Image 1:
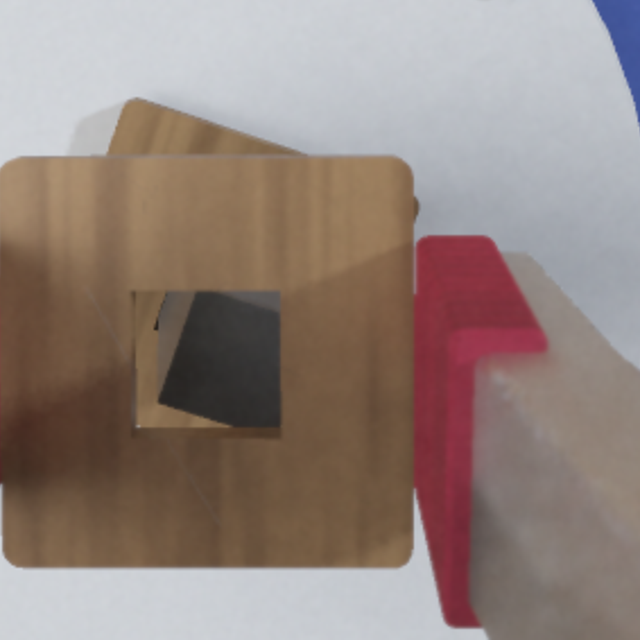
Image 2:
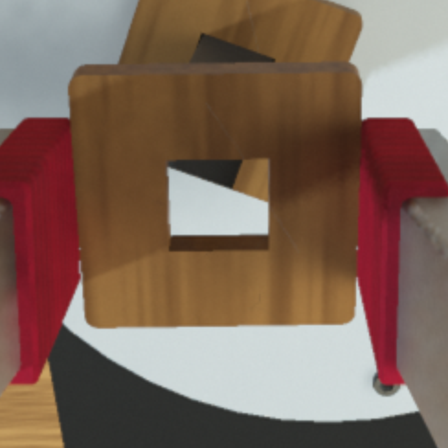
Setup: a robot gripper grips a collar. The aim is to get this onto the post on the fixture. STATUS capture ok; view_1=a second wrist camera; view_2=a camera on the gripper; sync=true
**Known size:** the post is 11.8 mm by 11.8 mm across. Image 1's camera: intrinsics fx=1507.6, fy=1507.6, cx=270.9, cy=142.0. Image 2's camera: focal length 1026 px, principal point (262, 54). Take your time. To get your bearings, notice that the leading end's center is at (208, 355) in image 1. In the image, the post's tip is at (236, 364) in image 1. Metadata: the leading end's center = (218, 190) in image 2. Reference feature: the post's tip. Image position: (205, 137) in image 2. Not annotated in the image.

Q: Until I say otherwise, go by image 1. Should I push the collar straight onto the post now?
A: Not yet. Tilt the collar's tail end 4.5° to the right and 5.4° away from the viewer, pivoting on its leading end. Turn it 19.4° clockwise, as seen from its tail end. Move the collar 2.4 mm to the right and 4.0 mm away from the viewer. Then slide it straight on.

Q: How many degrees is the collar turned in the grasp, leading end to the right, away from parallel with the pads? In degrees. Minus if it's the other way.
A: 1.1

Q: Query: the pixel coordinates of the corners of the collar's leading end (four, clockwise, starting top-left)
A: (5, 155), (410, 154), (409, 553), (11, 552)

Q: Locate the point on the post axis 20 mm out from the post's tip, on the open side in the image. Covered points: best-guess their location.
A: (248, 435)

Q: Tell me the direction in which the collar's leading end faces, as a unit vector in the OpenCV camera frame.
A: [0.02, -0.06, 1.00]

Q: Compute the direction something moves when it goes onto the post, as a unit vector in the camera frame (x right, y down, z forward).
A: [-0.07, -0.14, 0.99]

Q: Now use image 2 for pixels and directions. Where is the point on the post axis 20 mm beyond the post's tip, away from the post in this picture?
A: (184, 194)

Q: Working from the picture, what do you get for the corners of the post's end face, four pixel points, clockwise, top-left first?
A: (177, 83), (260, 113), (232, 189), (151, 161)

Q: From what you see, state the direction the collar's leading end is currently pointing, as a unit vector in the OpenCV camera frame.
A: [-0.02, -0.33, 0.94]

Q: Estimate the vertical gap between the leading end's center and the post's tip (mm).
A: 9.7 mm

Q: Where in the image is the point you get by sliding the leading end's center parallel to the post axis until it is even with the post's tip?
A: (226, 163)

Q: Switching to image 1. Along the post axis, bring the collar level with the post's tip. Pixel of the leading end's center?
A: (205, 326)

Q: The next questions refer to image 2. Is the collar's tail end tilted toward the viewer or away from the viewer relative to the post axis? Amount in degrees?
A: Away, 3.0°

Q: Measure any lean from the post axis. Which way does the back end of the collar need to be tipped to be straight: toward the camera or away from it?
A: The back end needs to be tipped toward the camera.

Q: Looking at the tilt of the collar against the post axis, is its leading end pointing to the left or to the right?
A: Left

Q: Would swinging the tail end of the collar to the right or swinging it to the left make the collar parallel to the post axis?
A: Left
